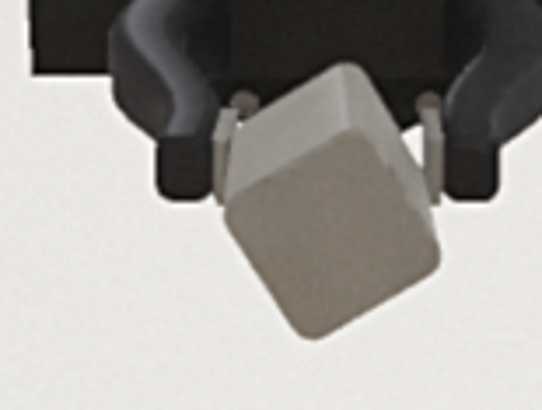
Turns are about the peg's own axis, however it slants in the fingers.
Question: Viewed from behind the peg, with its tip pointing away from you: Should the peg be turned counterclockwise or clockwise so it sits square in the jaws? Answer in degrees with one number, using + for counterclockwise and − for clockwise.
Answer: 31
